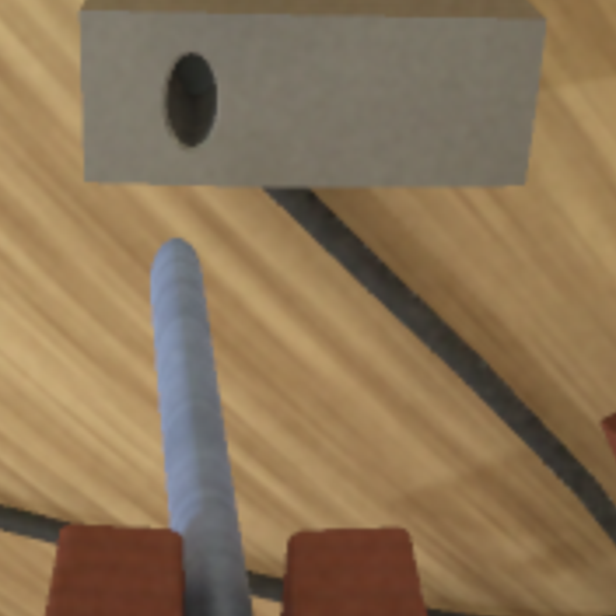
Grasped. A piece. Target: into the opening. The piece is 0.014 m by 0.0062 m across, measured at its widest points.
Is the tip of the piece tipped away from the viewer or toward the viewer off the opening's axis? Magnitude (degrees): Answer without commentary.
Toward, 9°
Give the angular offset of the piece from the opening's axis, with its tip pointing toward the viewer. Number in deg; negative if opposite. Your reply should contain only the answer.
9
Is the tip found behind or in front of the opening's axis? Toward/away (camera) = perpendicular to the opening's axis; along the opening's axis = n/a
Behind
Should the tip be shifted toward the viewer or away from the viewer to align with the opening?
Toward
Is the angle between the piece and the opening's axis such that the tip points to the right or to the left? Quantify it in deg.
Left, 7°
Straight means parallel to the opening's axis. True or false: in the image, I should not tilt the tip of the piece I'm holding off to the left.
True
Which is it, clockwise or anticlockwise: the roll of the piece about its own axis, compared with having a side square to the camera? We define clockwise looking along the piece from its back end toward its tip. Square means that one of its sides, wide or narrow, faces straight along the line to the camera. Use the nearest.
Clockwise
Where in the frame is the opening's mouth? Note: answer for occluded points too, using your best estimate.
x=191, y=102
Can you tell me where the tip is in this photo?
x=175, y=279
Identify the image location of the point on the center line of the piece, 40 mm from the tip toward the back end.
x=209, y=568
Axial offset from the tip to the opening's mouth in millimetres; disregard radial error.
41.5 mm
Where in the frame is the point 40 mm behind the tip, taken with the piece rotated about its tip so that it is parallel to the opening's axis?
x=154, y=524
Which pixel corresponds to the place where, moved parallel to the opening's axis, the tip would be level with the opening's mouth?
x=188, y=137
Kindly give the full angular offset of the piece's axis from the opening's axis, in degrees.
12°
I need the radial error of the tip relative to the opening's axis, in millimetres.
6.0 mm
